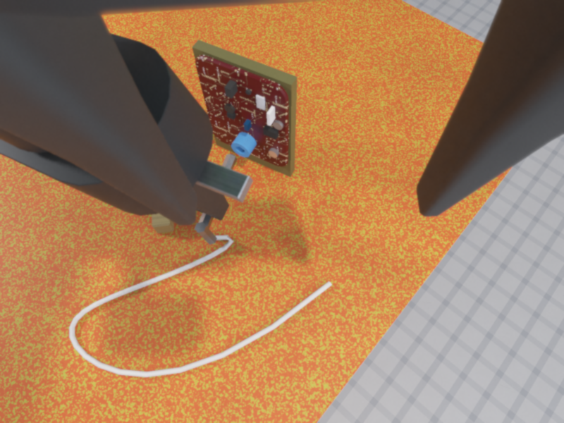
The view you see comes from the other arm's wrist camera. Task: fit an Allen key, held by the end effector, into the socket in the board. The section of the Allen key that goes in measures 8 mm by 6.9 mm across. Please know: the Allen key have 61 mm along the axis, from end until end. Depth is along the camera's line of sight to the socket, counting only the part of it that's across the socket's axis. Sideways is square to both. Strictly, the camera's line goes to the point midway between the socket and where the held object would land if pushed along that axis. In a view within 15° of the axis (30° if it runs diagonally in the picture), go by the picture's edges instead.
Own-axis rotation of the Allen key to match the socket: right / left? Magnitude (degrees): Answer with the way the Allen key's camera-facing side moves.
Hard to tell from this view: somewhere between 26° left and 15° right. I'd look again from closer, or from another side.

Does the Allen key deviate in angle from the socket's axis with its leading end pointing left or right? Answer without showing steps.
Left

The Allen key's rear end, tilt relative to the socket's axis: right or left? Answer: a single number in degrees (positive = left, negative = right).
-11

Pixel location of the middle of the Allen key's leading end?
[232, 156]

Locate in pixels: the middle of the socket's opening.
[240, 150]

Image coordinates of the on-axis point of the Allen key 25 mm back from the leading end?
[219, 187]

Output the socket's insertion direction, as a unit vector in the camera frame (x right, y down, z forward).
[0.46, -0.79, 0.40]

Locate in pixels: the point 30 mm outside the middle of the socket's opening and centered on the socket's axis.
[218, 182]

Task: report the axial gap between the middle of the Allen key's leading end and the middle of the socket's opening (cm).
0.87 cm

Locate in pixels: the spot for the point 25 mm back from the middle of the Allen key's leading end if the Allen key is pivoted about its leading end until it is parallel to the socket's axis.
[213, 183]

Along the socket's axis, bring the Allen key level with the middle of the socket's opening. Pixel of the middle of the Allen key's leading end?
[238, 147]
